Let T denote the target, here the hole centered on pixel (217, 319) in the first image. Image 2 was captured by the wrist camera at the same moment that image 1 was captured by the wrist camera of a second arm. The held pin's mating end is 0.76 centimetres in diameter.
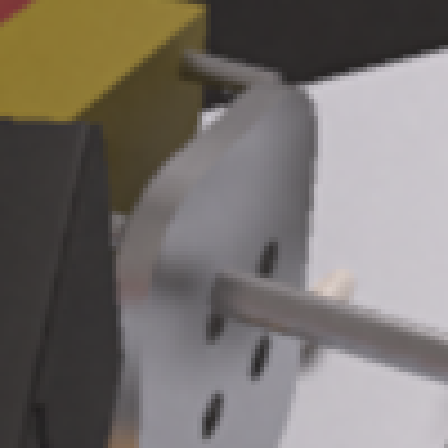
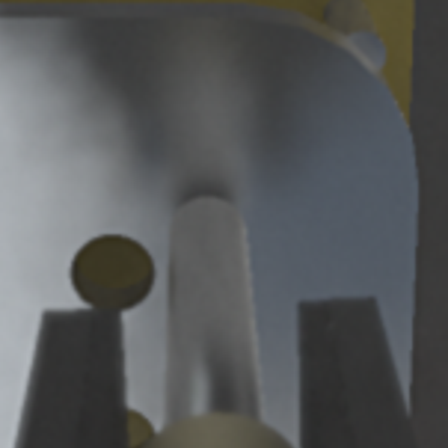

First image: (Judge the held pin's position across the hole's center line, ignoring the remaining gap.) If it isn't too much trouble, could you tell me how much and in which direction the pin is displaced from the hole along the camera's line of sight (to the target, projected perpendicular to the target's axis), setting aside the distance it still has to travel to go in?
10 mm toward the camera

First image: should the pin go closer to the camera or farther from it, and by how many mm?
farther from the camera, 10 mm

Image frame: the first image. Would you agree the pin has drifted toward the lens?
Yes

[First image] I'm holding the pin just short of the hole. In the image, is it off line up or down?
up

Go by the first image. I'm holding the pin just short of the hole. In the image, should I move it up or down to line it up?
down
